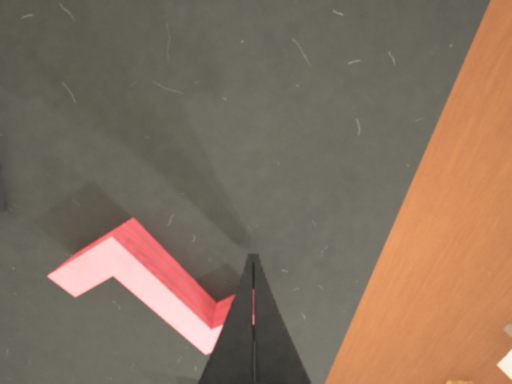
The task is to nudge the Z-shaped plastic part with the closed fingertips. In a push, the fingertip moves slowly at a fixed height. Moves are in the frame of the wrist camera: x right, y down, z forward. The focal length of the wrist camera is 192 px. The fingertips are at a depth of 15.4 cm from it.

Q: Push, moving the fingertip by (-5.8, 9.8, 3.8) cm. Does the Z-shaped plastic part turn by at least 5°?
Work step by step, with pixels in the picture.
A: The push goes from (253, 258) to (195, 343).
In the picture, it goes mostly down.
The center of mass is at (172, 291). Projected to the push's height, it's at (174, 286).
The push's line passes right of the center of mass.
Pushing down, right of the center of mass, turns it clockwise.
Answer: Yes.
